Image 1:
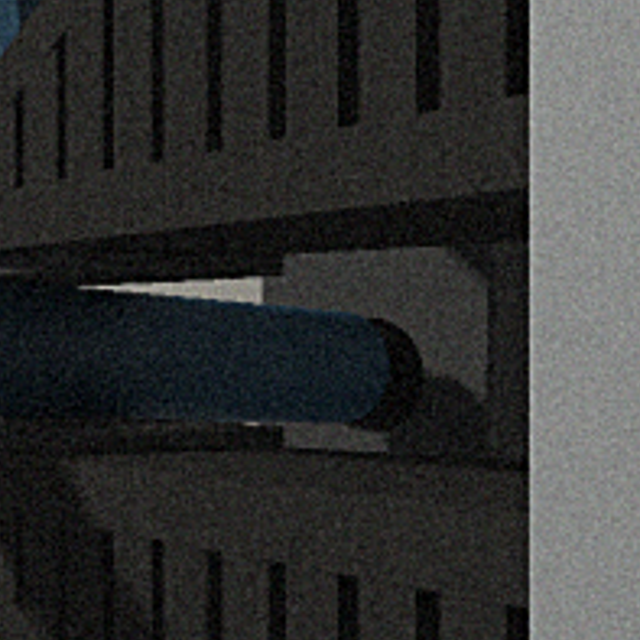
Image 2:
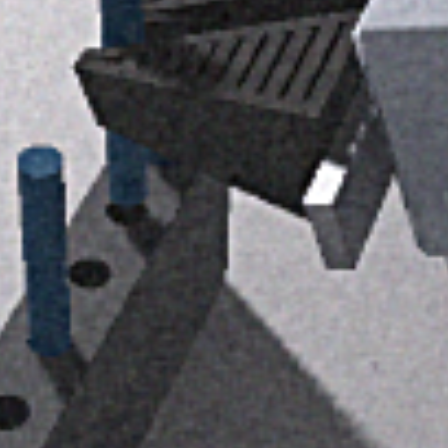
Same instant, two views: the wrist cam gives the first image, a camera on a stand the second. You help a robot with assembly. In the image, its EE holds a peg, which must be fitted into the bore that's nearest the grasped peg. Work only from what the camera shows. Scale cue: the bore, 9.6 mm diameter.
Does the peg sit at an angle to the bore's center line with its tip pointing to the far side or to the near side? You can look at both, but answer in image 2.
Near side
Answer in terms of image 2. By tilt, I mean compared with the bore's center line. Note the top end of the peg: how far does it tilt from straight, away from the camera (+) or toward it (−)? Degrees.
2°
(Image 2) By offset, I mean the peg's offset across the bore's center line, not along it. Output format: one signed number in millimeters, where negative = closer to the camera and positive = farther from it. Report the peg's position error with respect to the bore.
0.6
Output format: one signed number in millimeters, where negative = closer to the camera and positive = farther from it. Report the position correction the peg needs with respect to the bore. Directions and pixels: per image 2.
-0.6
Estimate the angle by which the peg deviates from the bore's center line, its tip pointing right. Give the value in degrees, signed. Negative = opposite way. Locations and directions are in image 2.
1
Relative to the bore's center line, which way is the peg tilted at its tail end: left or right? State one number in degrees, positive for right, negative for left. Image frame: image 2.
-1
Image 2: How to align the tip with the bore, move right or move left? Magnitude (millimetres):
Left, 0.3 mm
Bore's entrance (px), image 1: [370, 375]
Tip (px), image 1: [339, 367]
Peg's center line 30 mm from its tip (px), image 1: [104, 354]
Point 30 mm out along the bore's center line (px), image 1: [156, 374]
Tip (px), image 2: [128, 193]
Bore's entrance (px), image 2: [127, 210]
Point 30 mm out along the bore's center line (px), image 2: [125, 110]
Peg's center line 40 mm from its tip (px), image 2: [123, 50]
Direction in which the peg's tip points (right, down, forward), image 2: [0.00, 0.75, 0.66]
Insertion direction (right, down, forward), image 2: [-0.02, 0.73, 0.69]
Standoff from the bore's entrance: 5.0 mm
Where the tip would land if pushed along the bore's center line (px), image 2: [128, 209]
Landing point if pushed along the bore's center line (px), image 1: [370, 367]
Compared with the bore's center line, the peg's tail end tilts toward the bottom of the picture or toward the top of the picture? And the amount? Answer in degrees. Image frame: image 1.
Up, 1°
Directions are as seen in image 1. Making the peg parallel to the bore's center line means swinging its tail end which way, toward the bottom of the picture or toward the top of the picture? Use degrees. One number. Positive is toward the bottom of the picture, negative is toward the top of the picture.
1
